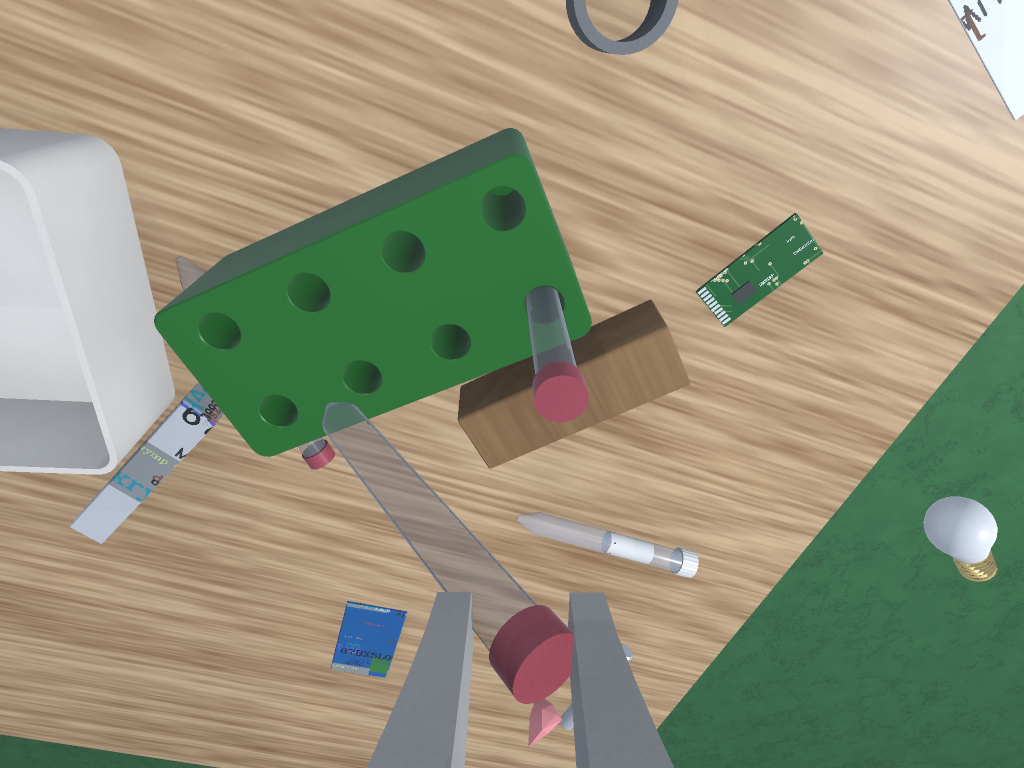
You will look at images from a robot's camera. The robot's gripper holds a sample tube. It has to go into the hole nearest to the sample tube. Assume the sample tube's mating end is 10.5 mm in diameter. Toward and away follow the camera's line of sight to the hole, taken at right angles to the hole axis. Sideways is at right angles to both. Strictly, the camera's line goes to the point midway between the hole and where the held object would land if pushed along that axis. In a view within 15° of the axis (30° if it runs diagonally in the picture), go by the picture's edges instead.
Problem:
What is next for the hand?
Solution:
Swing the sample tube's tail end 26° left and 18° away from the camera, pivoting on its leading end. Shift the sample tube 5.2 mm right and 7.1 mm away from the camera. Then push it straight in.
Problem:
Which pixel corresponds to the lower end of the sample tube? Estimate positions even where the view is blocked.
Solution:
(330, 407)
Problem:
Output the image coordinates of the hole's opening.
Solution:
(362, 377)
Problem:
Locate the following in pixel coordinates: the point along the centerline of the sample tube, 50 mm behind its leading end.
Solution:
(406, 498)
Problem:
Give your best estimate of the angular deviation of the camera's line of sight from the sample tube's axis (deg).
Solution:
30°
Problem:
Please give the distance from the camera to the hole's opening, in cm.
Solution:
20.5 cm
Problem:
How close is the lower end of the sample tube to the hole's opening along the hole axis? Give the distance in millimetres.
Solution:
31.8 mm
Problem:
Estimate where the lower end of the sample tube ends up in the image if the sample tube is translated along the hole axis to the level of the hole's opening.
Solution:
(353, 354)
